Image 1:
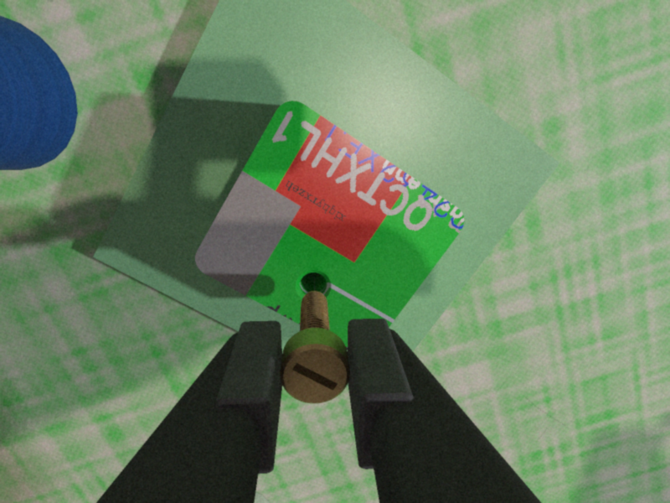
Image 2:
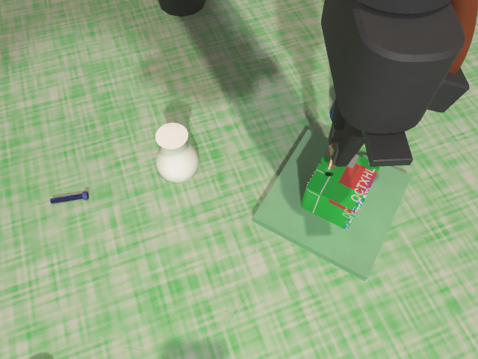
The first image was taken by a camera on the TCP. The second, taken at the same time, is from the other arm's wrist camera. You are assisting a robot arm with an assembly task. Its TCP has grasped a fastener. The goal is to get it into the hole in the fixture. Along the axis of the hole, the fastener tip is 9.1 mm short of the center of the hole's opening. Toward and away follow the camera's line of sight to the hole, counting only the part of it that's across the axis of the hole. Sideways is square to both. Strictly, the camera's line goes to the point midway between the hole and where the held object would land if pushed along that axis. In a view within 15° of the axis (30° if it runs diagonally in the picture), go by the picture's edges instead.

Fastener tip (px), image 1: (314, 302)
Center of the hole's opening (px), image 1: (313, 286)
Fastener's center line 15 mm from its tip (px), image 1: (314, 336)
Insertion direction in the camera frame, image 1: [-0.06, -0.31, 0.95]
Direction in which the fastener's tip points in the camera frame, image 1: [-0.06, -0.31, 0.95]
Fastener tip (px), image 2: (331, 166)
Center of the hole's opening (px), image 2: (328, 172)
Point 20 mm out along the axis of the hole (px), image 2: (334, 158)
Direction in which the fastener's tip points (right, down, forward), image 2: [-0.01, 0.51, 0.86]
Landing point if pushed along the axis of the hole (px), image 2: (328, 172)
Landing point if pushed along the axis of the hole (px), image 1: (314, 286)
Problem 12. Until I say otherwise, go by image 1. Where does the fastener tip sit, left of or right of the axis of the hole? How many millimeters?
0 mm
